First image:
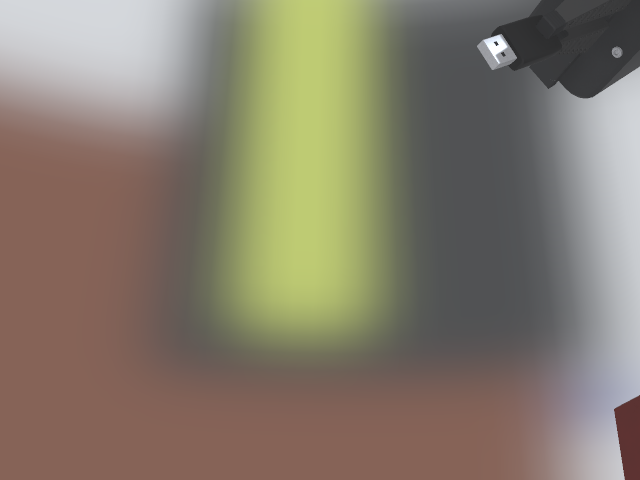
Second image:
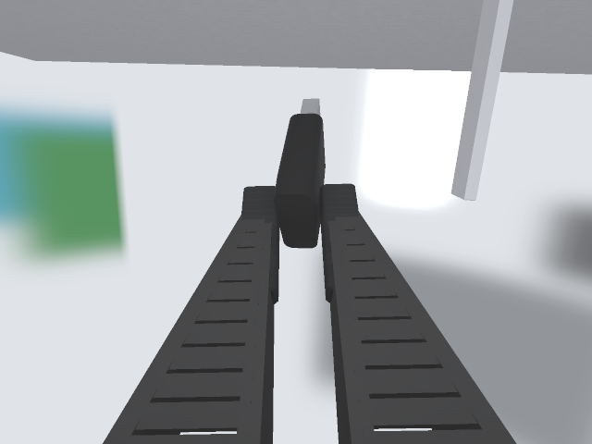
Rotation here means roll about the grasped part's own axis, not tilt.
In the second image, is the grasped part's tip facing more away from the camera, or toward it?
away
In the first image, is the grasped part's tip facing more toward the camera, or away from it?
toward
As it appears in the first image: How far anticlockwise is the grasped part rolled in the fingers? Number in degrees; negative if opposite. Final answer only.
-5
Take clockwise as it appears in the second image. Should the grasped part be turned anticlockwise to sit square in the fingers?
no
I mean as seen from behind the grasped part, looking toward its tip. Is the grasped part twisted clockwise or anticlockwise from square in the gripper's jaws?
anticlockwise
